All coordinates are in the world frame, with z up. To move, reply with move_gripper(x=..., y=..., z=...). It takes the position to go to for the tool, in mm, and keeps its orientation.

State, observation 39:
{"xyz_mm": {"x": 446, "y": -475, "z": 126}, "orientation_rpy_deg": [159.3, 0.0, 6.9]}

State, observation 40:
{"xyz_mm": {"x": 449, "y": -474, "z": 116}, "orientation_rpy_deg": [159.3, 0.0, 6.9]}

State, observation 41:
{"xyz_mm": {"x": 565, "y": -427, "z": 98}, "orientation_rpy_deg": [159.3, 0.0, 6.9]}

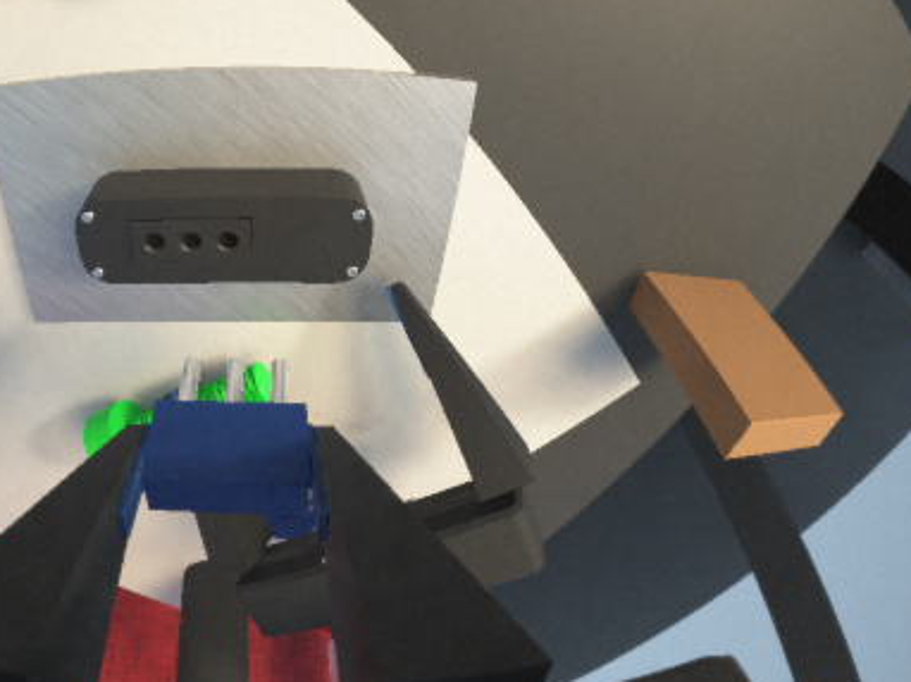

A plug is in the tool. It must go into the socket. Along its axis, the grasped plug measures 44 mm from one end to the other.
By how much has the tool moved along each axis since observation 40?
{"x": 116, "y": 47, "z": -18}
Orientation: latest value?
[159.3, 0.0, 6.9]
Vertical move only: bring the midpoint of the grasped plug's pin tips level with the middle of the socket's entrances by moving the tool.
move_gripper(x=565, y=-427, z=54)
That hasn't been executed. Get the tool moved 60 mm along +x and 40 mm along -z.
move_gripper(x=625, y=-427, z=58)
